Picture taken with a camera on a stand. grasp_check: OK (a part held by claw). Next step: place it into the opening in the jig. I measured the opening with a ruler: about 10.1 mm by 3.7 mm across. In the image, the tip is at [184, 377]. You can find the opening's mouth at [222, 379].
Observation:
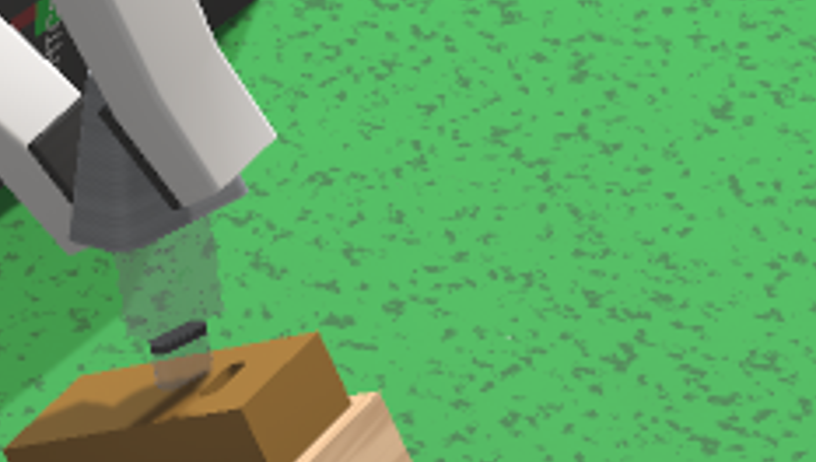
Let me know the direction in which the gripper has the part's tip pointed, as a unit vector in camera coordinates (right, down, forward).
[0.18, 0.91, 0.37]

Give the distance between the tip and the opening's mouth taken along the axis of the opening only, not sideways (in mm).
1 mm

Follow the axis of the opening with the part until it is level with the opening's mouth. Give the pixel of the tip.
[188, 385]

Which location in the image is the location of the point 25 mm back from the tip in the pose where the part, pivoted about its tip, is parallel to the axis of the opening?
[112, 224]

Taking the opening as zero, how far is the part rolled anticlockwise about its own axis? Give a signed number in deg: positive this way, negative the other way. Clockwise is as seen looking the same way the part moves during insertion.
-14.4

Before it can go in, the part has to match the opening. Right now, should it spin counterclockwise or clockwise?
counterclockwise

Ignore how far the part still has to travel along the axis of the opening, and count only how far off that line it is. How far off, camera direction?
4 mm too far from the camera.

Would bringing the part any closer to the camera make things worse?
No

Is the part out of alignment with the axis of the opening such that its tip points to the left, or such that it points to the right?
left

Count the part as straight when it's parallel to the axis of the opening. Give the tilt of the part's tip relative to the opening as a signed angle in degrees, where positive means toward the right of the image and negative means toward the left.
-14.9°

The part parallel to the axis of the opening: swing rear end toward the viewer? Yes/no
no

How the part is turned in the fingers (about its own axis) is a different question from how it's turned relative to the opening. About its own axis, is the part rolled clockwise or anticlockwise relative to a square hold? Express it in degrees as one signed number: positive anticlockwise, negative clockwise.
3.8
